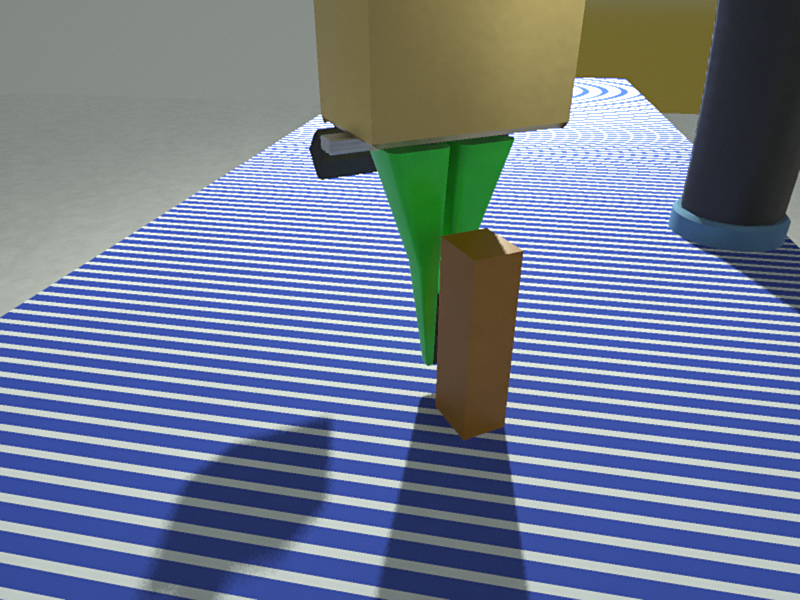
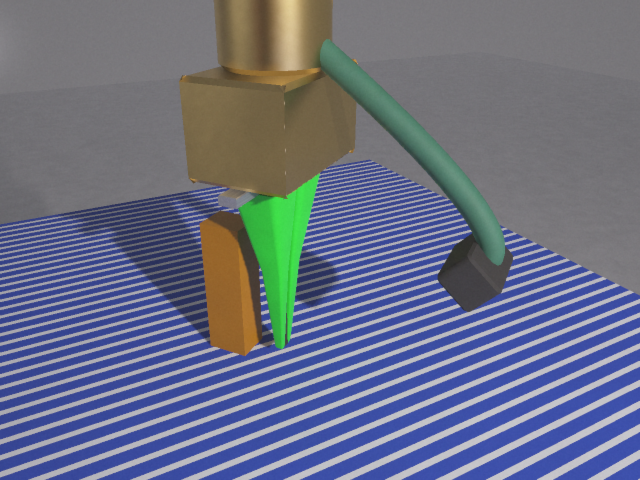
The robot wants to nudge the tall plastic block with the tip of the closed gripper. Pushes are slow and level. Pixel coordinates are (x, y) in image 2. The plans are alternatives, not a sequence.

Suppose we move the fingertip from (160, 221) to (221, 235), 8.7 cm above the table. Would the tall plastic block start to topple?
Yes

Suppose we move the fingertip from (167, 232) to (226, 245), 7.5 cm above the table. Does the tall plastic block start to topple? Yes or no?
Yes
